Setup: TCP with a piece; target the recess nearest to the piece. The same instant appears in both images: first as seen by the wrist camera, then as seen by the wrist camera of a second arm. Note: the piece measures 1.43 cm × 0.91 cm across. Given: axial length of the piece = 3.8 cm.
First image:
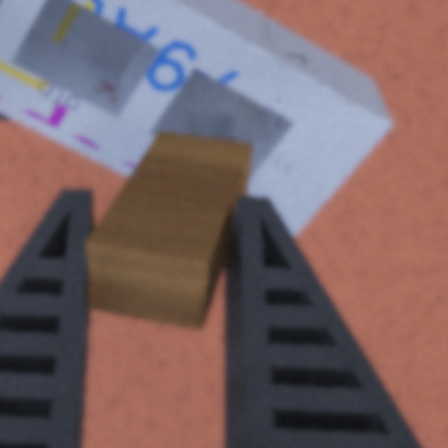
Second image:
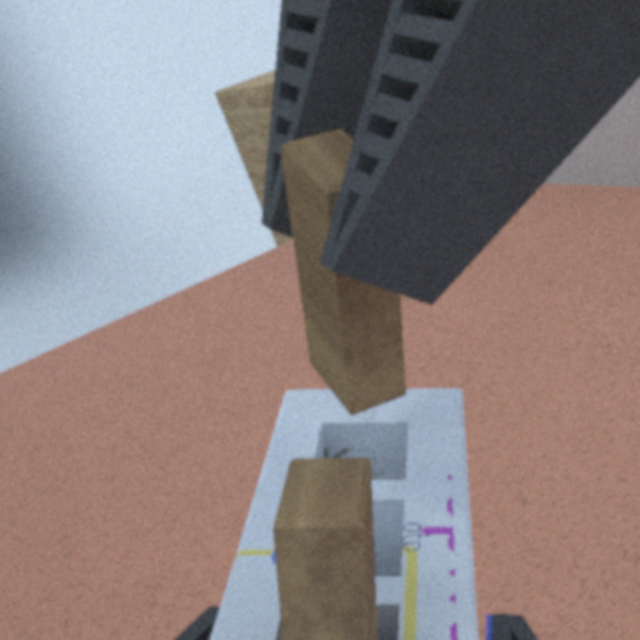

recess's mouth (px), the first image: [220, 128]
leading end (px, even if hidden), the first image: [204, 162]
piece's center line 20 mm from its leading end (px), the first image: [176, 220]
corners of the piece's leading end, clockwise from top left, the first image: [164, 133], [249, 145], [244, 191], [161, 179]
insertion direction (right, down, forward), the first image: [0.04, -0.56, 0.83]
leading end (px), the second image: [357, 382]
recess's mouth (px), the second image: [361, 449]
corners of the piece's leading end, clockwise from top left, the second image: [316, 367], [361, 351], [400, 397], [353, 415]
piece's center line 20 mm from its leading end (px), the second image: [346, 272]
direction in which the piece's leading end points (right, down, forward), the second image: [-0.02, 0.76, 0.65]
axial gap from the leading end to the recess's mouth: 13.5 mm
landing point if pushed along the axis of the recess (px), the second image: [361, 460]
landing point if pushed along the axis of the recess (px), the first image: [201, 119]
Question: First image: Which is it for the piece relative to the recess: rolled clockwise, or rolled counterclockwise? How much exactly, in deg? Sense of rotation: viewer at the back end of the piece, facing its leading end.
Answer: 29° counterclockwise
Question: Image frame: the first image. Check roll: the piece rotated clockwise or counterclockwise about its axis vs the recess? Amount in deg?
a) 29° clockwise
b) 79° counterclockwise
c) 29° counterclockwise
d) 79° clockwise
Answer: c
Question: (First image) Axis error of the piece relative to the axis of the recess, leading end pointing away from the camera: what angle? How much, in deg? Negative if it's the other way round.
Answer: 11
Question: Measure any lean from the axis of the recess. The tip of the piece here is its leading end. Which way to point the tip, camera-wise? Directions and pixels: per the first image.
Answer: Toward the camera.
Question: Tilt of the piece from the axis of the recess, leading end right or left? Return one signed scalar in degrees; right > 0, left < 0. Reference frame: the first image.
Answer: 12
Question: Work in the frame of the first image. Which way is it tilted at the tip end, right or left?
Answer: right
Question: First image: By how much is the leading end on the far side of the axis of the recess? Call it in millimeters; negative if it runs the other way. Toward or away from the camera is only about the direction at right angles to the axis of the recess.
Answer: -2.1
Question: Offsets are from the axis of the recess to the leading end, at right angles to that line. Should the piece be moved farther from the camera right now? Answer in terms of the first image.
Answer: Yes
